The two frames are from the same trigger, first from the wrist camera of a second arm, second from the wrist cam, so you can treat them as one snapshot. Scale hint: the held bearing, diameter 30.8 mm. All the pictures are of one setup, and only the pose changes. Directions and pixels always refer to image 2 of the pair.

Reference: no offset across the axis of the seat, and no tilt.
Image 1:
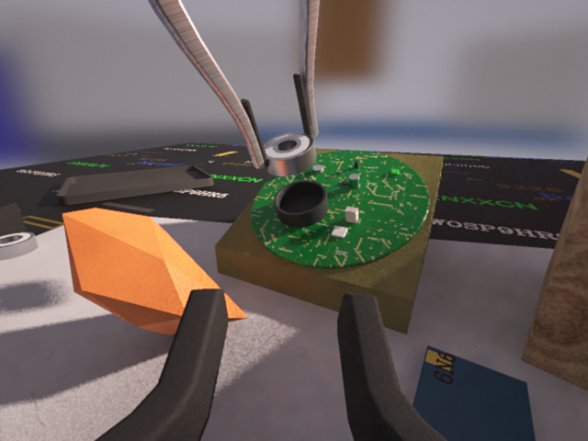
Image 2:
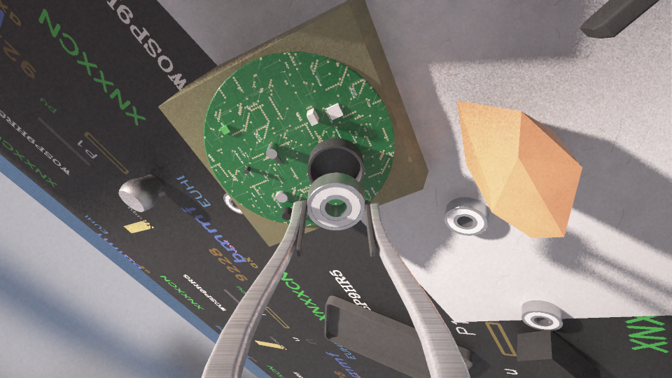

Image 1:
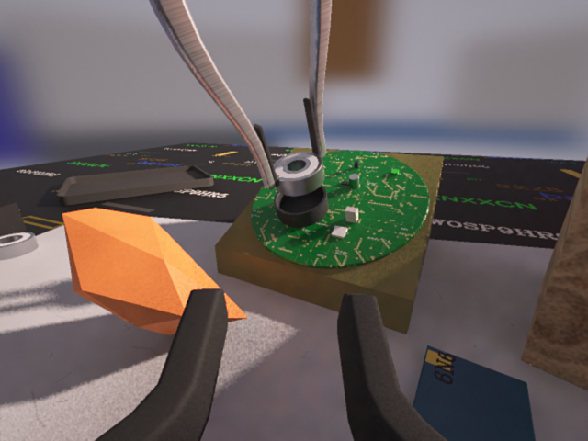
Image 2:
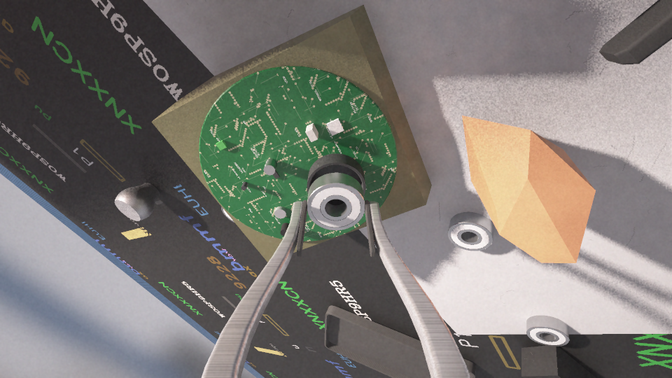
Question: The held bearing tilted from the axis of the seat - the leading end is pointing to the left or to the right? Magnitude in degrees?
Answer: 0.0°
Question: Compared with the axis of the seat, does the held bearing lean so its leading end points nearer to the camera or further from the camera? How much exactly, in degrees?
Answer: 0.0°
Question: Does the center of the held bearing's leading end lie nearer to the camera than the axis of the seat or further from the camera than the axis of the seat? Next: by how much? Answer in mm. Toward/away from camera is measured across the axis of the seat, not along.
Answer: Nearer, 4.7 mm
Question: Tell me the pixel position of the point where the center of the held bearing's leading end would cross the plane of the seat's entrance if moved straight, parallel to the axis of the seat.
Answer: [336, 182]

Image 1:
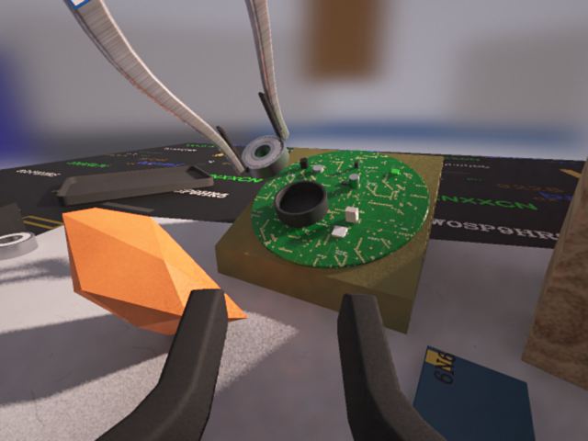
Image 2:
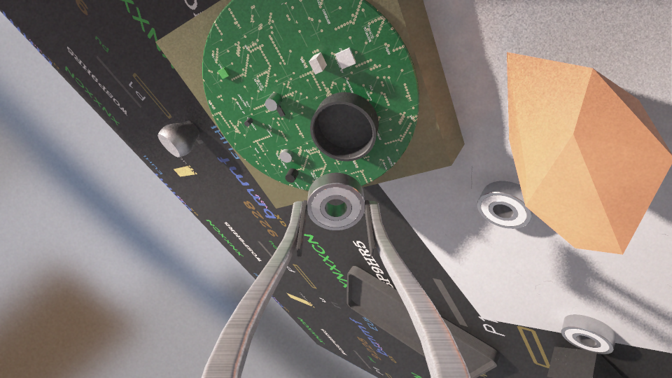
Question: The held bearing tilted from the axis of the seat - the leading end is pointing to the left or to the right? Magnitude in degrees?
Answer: Left, 9.9°
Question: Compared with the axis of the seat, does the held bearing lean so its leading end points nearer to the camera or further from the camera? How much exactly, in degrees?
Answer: Further, 9.5°
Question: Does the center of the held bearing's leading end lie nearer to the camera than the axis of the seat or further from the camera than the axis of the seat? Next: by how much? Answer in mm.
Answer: Further, 30.5 mm
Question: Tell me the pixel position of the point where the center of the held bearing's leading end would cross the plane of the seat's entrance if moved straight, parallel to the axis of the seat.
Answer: [341, 180]

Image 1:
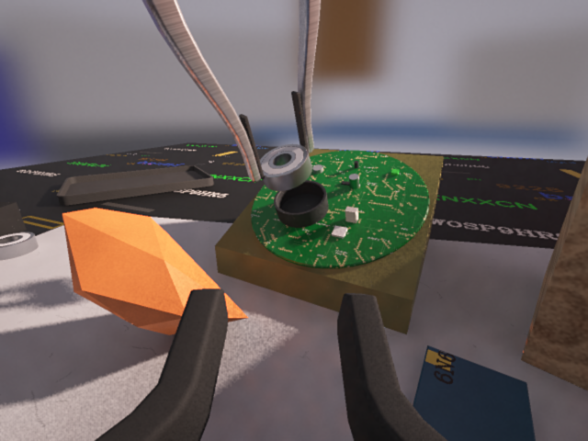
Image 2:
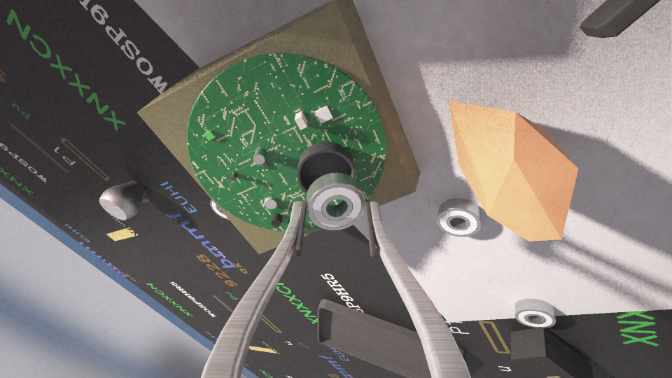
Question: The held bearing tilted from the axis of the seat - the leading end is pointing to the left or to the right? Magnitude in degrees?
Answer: Left, 5.9°
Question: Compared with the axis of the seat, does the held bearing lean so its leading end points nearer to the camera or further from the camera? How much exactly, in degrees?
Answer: Nearer, 0.7°
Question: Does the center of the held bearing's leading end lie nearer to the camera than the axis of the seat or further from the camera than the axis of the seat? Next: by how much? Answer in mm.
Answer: Further, 0.9 mm
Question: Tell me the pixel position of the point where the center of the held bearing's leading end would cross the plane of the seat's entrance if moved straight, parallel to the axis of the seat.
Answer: [333, 177]

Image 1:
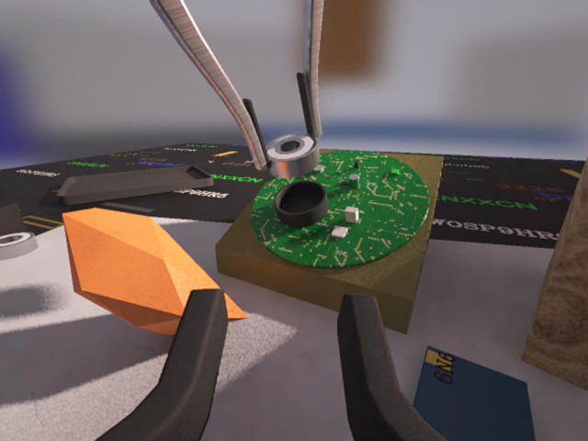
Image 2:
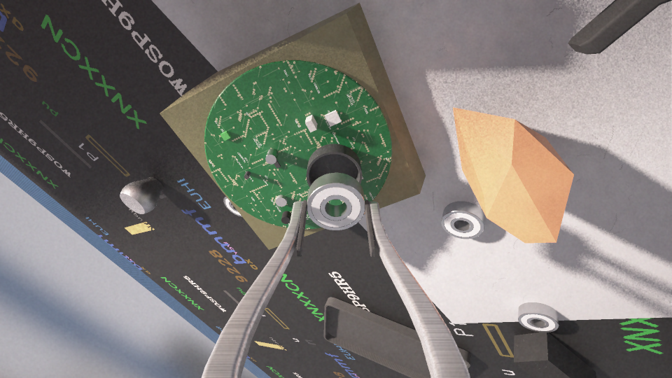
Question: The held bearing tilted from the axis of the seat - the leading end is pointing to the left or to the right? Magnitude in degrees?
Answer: 0.0°
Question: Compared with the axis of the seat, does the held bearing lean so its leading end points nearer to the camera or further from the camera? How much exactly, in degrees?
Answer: 0.0°
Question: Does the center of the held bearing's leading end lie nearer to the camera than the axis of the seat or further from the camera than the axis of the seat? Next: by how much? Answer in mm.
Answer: Nearer, 4.6 mm
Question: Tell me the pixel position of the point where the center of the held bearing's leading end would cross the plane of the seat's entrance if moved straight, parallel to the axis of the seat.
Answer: [336, 170]
